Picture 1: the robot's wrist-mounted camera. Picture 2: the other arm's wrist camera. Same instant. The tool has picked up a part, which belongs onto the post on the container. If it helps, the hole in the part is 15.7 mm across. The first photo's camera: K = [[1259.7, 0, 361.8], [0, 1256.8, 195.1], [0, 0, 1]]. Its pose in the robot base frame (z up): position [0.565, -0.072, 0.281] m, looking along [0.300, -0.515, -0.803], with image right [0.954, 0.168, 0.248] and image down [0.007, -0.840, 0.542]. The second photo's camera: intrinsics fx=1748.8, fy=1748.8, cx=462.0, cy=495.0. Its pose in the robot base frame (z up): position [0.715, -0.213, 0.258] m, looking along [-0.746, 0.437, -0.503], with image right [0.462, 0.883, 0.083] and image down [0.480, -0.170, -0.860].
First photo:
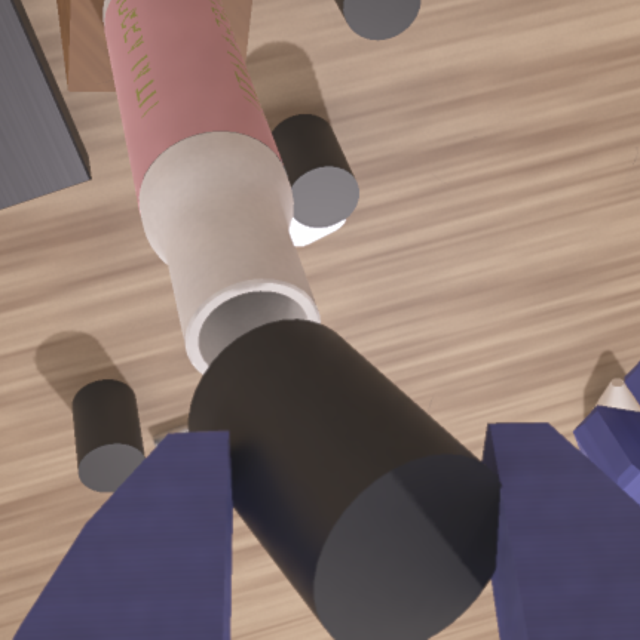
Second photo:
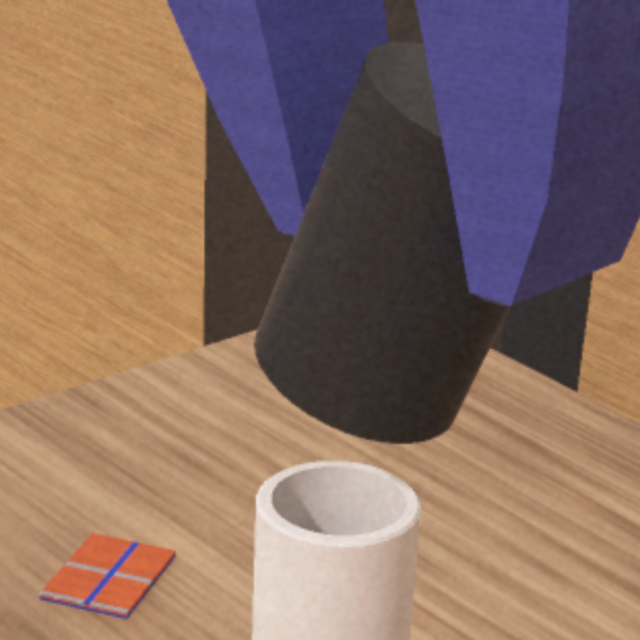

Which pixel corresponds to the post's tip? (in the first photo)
[254, 335]
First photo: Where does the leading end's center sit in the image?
[274, 403]
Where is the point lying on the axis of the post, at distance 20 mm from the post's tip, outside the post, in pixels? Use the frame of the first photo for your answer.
[292, 470]
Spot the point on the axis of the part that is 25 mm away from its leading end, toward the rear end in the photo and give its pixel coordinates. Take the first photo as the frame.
[403, 542]
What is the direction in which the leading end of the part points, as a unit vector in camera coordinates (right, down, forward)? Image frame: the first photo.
[-0.48, -0.32, 0.81]
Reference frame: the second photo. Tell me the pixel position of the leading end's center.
[355, 377]
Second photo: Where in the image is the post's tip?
[339, 499]
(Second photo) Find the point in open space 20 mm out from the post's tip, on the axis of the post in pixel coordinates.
[350, 293]
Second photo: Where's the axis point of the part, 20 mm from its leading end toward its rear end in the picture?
[443, 179]
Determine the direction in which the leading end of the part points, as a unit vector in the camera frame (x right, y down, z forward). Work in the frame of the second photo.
[-0.38, 0.75, 0.54]
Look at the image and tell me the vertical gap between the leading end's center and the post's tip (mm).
11.9 mm
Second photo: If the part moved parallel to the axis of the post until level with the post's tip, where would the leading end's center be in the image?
[348, 496]
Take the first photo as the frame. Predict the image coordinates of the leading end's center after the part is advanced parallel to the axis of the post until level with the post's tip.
[253, 327]
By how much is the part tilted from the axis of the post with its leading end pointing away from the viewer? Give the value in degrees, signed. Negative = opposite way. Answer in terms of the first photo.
+9
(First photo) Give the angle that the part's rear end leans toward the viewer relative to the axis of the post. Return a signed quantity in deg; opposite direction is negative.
+9
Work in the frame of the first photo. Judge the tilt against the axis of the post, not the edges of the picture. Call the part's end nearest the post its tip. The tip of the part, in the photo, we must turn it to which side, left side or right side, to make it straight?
right
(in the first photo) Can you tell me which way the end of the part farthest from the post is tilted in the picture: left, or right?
Right
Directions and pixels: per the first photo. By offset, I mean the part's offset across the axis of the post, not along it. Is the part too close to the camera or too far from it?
Too close
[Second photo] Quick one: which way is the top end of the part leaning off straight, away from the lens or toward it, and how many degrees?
Toward the lens, 6°
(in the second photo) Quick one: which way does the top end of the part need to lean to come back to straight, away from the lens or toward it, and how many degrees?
Away from the lens, 6°
